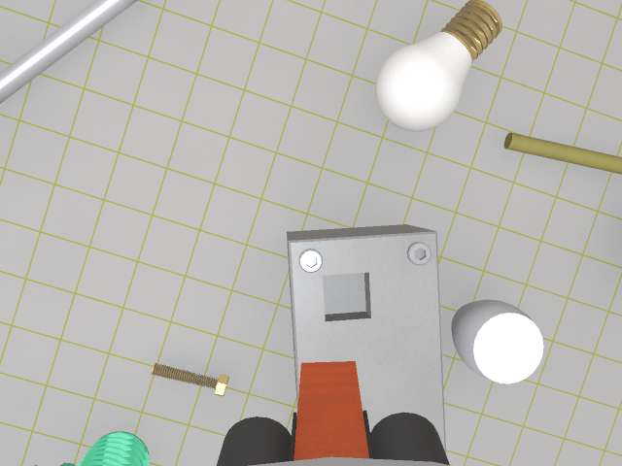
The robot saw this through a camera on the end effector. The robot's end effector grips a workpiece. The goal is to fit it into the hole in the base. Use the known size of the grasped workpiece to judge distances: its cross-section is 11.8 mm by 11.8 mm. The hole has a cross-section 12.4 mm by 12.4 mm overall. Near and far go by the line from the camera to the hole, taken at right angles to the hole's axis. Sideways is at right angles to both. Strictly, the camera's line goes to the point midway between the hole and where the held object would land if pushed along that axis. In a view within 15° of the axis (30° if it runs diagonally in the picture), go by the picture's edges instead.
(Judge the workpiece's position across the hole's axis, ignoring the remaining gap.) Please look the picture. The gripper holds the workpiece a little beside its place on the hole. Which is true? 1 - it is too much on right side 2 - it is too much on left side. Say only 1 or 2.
2
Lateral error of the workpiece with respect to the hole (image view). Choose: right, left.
Left
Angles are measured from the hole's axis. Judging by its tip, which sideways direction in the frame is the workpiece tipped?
Right
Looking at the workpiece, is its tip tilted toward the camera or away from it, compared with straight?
toward
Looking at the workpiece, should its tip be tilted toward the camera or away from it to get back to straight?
away
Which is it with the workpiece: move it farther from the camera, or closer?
Move it closer to the camera, 11 mm.
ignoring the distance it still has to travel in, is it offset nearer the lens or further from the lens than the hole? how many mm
further from the lens, 11 mm
